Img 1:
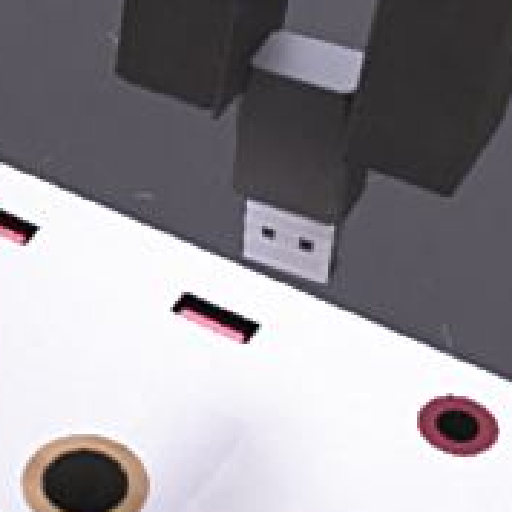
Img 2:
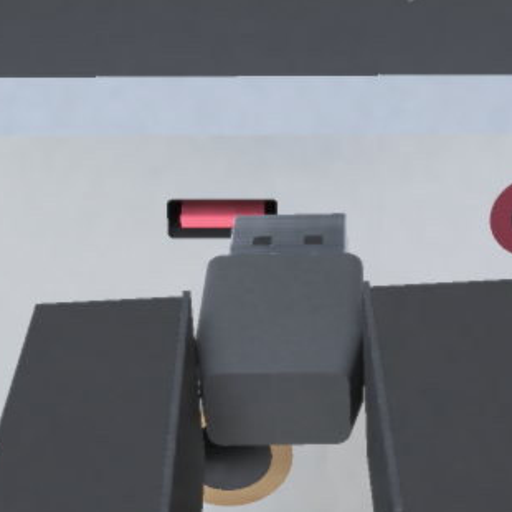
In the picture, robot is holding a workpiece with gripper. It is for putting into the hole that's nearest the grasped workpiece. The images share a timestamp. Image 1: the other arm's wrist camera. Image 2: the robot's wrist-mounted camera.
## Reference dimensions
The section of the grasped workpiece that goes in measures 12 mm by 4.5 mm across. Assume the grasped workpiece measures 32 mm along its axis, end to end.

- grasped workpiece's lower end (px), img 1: x=290, y=261
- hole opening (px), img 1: x=215, y=317
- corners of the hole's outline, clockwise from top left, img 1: x=184, y=288, x=264, y=324, x=247, y=347, x=166, y=311
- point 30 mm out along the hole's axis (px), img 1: x=238, y=147
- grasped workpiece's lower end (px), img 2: x=291, y=231
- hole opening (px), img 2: x=222, y=218
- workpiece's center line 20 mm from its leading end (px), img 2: x=282, y=336
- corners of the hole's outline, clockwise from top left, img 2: x=166, y=199, x=277, y=198, x=277, y=237, x=168, y=238
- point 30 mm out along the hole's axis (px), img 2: x=216, y=370
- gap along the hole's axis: 11 mm
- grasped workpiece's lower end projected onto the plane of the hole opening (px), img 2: x=289, y=182
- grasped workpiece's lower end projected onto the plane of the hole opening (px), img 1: x=280, y=319

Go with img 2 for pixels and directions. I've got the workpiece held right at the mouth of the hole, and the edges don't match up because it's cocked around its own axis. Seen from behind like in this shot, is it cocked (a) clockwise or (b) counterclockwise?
b

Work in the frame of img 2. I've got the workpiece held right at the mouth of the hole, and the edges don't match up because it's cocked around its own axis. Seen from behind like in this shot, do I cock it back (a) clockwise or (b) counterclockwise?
a

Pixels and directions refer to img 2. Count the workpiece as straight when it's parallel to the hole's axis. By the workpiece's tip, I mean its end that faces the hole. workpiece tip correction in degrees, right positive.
-3

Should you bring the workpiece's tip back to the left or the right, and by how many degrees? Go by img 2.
The left, 3°

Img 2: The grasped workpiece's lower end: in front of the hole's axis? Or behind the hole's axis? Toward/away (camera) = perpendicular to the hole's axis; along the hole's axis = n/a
in front

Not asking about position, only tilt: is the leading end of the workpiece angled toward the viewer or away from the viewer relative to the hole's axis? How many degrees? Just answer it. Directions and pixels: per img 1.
1° toward
